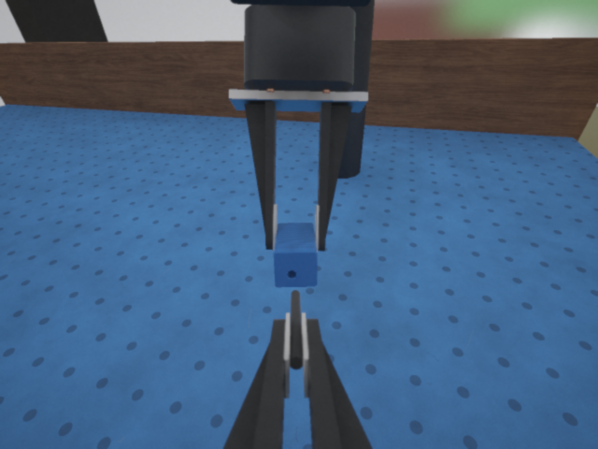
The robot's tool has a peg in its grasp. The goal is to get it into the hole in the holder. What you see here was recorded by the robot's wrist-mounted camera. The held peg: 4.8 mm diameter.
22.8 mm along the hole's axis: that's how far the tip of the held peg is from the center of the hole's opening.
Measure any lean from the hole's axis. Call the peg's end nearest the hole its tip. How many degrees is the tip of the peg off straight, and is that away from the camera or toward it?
13°, away from the camera

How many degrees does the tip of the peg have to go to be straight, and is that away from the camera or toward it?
13°, toward the camera

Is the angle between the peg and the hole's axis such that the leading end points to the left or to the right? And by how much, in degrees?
0°
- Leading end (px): [295, 294]
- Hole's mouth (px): [291, 274]
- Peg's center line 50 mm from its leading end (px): [296, 347]
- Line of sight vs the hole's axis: 32°
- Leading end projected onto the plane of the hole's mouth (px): [295, 271]
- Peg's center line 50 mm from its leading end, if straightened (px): [295, 371]
